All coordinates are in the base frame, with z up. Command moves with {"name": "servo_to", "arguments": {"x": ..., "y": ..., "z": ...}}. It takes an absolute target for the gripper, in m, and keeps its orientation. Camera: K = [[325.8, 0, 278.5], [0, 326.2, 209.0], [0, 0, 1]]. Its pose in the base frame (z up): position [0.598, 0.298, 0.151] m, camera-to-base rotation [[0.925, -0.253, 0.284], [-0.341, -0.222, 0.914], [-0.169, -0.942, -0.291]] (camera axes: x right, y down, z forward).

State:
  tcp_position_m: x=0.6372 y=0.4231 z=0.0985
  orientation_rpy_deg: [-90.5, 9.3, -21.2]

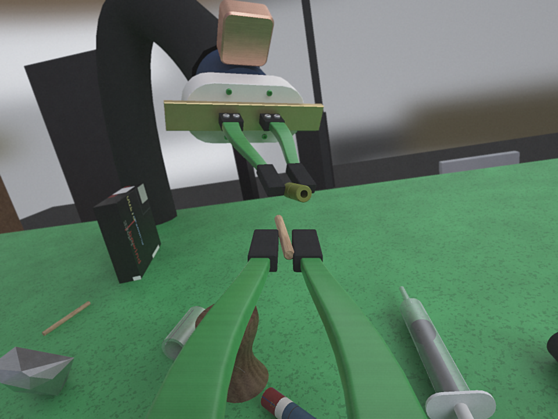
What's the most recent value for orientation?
[-90.5, 9.3, -21.2]
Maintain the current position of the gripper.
{"name": "servo_to", "arguments": {"x": 0.6372, "y": 0.4231, "z": 0.0985}}
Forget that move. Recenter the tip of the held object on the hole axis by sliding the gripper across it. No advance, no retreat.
{"name": "servo_to", "arguments": {"x": 0.6574, "y": 0.4236, "z": 0.1049}}
